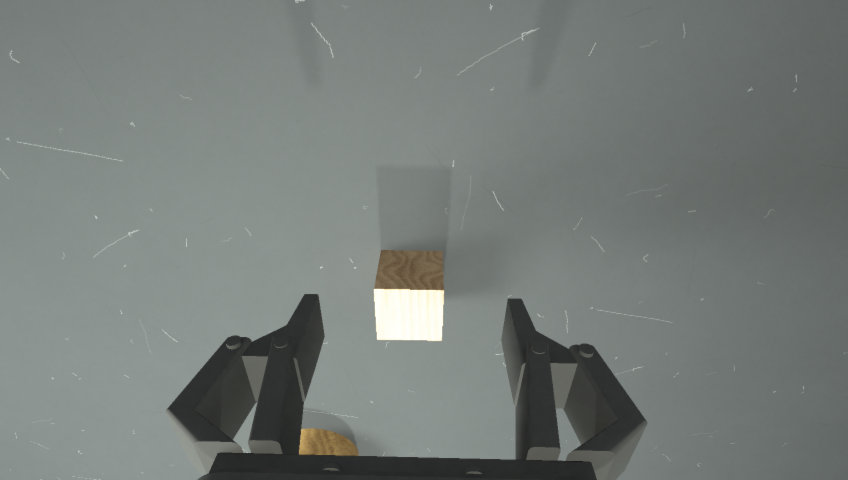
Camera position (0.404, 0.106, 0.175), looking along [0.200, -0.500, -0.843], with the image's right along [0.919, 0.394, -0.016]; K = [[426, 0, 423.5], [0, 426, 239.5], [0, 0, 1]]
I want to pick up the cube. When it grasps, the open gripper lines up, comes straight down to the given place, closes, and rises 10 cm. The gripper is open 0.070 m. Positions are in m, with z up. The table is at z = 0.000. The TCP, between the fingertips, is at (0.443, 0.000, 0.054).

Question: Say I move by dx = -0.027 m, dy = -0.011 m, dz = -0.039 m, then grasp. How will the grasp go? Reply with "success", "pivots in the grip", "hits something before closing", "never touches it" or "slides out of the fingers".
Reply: hits something before closing
